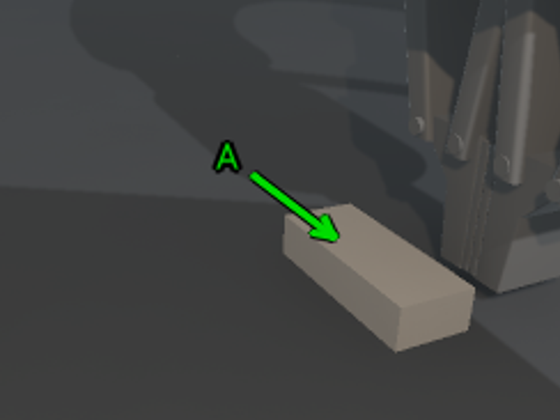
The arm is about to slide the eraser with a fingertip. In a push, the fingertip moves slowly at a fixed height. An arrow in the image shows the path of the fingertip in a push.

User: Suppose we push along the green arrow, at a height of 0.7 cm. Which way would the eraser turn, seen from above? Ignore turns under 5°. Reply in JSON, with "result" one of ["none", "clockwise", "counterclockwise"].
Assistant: {"result": "none"}

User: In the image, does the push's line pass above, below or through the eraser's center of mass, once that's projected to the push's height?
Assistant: Through it

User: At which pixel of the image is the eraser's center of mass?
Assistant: (369, 268)

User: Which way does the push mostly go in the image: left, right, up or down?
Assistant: right

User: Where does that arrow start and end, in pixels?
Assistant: From (254, 176) to (333, 236)
